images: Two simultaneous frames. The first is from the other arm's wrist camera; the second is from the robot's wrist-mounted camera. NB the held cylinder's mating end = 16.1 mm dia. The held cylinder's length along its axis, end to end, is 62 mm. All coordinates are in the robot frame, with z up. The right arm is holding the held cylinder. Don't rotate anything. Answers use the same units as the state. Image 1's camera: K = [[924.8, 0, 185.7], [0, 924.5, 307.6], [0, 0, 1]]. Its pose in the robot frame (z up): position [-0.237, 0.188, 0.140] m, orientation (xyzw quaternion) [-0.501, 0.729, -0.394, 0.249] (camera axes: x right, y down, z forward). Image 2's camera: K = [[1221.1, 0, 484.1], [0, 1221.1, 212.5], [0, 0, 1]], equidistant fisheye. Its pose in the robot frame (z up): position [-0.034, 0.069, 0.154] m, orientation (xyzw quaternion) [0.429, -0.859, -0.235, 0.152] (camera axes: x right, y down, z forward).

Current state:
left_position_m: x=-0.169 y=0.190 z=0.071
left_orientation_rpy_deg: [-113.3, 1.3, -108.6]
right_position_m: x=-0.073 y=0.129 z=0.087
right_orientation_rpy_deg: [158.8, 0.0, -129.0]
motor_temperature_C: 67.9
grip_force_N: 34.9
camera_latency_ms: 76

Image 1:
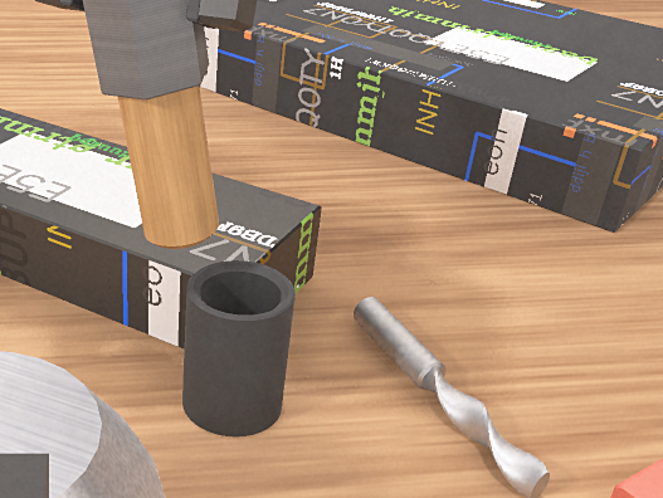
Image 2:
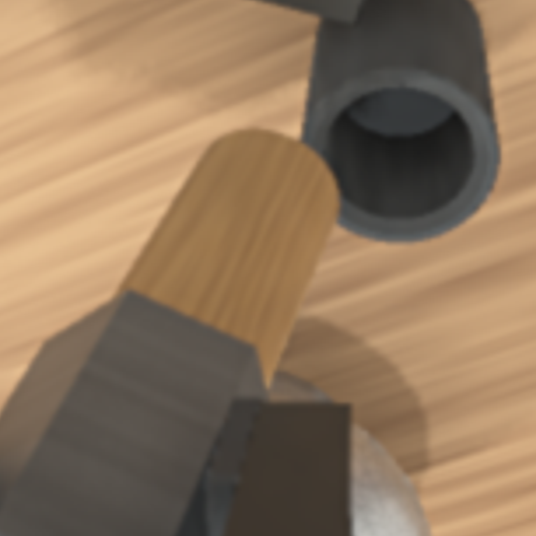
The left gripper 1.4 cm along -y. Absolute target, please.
x=-0.169 y=0.176 z=0.071

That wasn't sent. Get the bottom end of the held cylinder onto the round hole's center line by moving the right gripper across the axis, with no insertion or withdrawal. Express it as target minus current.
x=-0.010 y=-0.010 z=0.000
